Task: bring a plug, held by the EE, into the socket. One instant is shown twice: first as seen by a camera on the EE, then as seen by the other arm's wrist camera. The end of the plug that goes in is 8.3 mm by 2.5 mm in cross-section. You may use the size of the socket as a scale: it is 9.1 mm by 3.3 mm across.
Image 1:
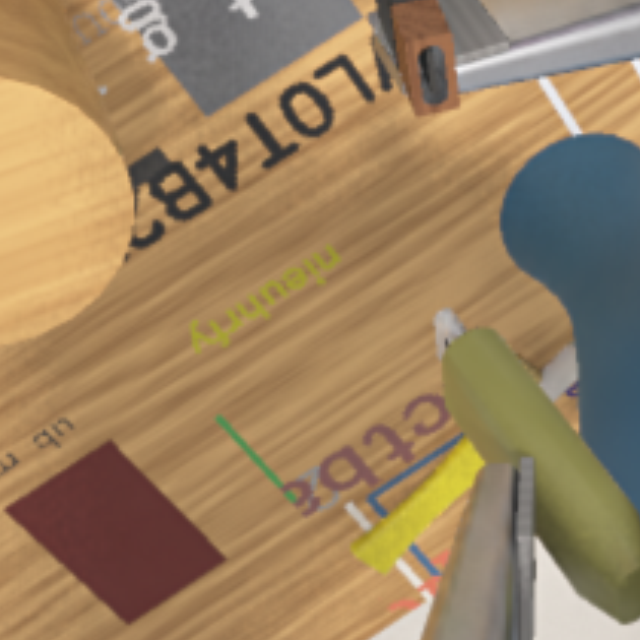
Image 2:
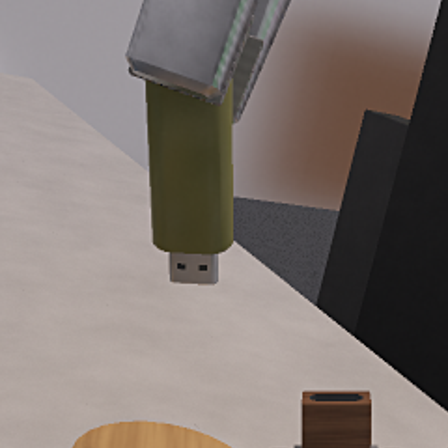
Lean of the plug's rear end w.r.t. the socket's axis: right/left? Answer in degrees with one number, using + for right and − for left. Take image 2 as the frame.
1

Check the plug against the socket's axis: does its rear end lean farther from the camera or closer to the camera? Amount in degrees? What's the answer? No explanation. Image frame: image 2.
13° closer

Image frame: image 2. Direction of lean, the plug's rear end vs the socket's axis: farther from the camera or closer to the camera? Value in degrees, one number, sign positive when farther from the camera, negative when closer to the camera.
-13

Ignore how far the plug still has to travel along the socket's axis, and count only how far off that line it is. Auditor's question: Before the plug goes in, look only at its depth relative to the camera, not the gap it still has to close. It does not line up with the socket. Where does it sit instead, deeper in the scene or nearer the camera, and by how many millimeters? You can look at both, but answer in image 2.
Deeper in the scene, 6.9 mm

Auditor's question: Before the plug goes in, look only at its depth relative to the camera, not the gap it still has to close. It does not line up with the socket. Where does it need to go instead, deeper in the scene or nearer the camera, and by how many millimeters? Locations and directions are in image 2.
Nearer the camera, 6.9 mm

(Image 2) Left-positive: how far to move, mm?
-23.8 mm

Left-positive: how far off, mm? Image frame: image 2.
23.8 mm
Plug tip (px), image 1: (444, 332)
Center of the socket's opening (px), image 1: (433, 76)
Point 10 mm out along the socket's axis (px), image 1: (453, 126)
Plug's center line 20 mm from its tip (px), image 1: (524, 440)
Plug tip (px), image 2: (194, 281)
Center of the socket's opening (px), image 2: (336, 397)
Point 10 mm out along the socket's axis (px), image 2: (336, 340)
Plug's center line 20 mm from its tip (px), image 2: (191, 171)
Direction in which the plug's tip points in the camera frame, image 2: [-0.03, 0.91, 0.41]
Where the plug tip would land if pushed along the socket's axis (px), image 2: (196, 385)
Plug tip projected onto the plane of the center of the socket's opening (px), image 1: (410, 231)

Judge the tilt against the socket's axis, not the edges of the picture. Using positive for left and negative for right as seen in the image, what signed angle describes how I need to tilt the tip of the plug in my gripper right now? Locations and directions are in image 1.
-13°
